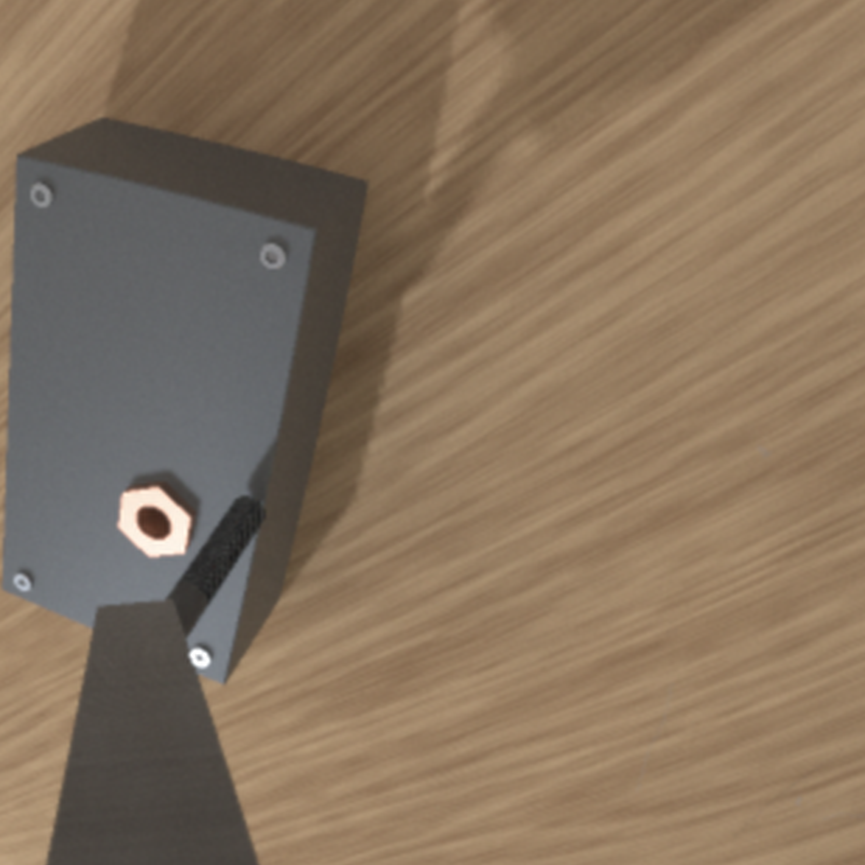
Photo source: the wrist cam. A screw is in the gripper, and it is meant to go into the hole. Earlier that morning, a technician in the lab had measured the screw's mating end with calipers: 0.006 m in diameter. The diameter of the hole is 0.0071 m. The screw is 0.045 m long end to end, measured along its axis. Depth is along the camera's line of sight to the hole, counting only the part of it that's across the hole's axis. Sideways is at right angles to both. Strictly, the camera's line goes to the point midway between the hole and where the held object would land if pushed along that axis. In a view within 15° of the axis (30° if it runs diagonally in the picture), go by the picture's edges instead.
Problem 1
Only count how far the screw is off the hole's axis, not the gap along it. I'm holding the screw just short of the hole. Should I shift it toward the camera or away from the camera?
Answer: I should shift it away from the camera.
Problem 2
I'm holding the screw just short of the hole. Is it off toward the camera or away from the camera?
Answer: It's off toward the camera.
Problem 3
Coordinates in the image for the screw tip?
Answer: (249, 510)
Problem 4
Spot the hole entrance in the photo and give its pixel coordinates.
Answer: (153, 522)
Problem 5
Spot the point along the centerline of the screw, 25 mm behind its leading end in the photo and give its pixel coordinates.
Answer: (184, 606)
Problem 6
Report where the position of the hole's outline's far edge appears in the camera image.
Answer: (144, 534)
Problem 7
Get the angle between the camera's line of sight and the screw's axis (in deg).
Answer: 42°
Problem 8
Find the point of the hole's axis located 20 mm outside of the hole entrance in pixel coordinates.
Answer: (98, 586)
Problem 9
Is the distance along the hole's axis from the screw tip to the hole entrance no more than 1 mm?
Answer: Yes
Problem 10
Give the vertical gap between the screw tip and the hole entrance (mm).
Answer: 0.4 mm
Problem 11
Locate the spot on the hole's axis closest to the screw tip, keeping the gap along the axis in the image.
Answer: (152, 523)
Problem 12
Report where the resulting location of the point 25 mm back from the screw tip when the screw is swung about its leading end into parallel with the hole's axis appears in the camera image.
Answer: (185, 595)
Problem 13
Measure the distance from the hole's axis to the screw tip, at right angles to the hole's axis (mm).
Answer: 19.0 mm
